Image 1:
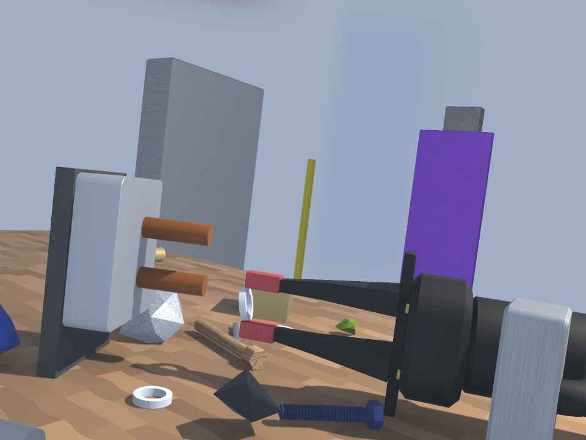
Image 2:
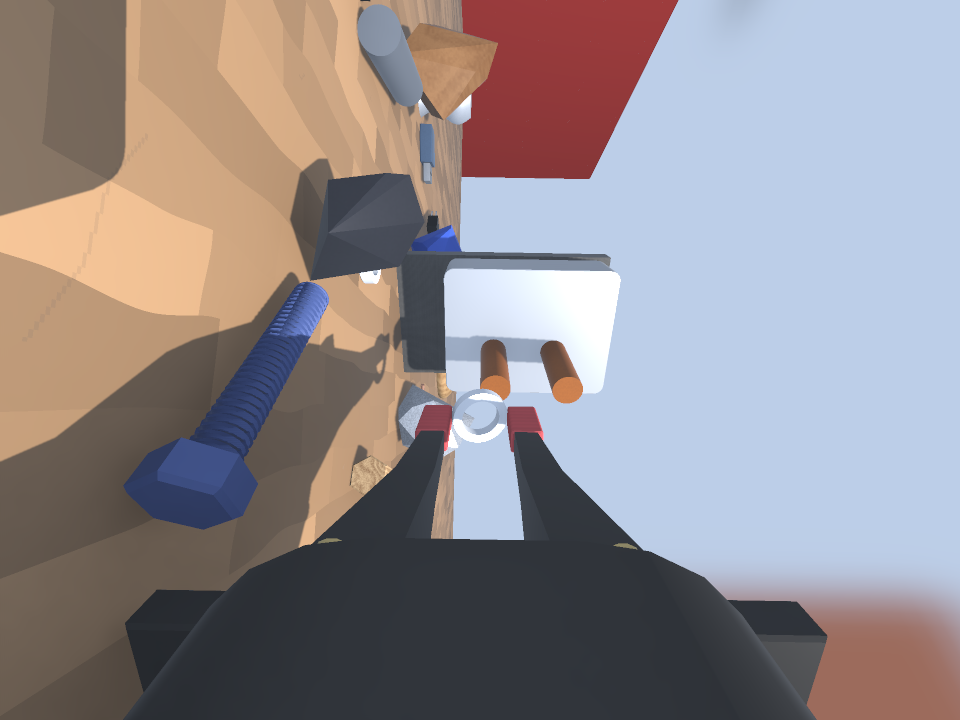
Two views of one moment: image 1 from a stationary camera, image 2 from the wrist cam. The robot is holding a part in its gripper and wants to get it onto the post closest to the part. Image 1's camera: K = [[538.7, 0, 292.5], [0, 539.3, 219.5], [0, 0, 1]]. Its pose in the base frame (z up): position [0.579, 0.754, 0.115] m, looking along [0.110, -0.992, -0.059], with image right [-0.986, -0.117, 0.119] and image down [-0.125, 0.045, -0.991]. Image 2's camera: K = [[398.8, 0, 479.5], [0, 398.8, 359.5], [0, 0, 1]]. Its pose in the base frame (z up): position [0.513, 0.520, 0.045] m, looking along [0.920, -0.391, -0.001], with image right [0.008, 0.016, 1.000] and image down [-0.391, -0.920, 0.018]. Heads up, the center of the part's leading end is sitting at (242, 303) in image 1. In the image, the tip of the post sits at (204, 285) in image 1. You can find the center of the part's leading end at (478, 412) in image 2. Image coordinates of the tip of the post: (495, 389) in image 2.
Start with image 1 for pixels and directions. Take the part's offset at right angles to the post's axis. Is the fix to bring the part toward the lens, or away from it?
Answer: Away from the lens, 2.2 mm.
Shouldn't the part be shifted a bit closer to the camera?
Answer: No
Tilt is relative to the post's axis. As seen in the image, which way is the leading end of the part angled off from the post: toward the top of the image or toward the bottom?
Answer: bottom
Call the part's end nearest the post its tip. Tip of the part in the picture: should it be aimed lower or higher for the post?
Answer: higher
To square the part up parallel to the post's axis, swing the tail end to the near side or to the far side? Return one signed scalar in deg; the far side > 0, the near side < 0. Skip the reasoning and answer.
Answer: 6
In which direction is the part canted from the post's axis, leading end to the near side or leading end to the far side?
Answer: Far side
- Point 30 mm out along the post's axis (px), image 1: (254, 292)
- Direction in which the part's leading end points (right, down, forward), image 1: [-0.99, 0.09, 0.14]
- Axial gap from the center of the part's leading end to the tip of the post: 24.3 mm
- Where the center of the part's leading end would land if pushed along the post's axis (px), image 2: (479, 380)
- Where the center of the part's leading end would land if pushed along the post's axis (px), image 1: (201, 298)
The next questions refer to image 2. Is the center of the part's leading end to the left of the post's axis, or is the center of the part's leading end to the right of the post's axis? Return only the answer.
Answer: Left
